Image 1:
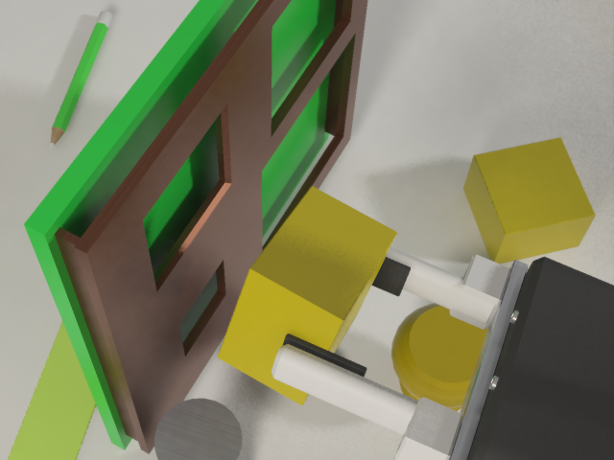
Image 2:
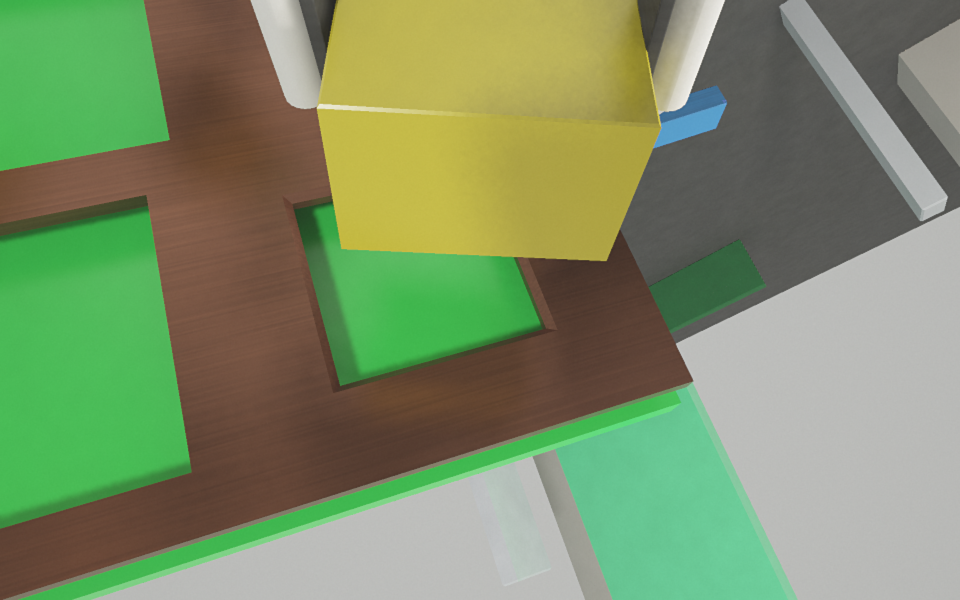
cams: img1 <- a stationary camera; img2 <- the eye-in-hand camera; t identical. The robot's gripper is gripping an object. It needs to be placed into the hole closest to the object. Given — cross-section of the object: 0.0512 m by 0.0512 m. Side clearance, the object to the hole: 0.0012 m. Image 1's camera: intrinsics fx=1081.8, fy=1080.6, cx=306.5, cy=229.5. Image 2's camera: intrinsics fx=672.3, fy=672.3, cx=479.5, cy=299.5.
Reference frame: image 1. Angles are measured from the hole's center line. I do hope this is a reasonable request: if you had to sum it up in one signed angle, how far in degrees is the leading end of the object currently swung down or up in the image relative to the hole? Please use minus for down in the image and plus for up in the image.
+2°

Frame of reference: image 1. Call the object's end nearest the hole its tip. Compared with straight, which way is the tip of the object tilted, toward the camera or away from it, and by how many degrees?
Toward the camera, 5°

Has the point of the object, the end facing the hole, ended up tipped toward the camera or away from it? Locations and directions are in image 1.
Toward the camera

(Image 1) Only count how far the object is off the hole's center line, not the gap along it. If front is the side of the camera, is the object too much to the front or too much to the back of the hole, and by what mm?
Too much to the front, 4.9 mm.

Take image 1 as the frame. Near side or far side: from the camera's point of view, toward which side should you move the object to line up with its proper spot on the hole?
Far side

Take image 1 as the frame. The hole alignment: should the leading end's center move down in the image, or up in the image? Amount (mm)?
up, 11.4 mm

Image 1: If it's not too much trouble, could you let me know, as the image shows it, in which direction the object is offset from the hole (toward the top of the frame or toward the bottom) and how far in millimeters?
Toward the bottom of the frame, 11.4 mm

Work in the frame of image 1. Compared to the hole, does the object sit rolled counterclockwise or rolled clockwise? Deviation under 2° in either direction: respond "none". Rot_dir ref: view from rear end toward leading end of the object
clockwise
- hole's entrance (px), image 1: (191, 200)
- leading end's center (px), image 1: (264, 271)
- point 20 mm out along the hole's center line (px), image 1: (236, 223)
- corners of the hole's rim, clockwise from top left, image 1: (225, 109), (229, 184), (159, 286), (146, 219)
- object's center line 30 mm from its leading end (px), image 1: (335, 310)
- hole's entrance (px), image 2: (416, 260)
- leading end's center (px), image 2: (476, 157)
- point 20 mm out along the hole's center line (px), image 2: (418, 219)
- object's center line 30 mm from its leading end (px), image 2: (488, 38)
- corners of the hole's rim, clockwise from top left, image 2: (291, 199), (480, 159), (547, 325), (339, 383)
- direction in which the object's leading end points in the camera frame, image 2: [-0.07, 0.51, 0.85]
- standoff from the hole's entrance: 39.1 mm
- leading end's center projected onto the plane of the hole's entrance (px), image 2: (461, 249)
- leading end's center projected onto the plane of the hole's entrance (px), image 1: (174, 225)

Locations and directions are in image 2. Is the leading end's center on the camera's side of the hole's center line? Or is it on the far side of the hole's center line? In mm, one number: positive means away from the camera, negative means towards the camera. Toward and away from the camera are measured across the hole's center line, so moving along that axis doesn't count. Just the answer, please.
+5.0

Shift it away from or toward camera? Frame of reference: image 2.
Toward

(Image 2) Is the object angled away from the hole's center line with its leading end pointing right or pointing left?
right

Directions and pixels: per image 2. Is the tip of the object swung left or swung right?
It's swung right.
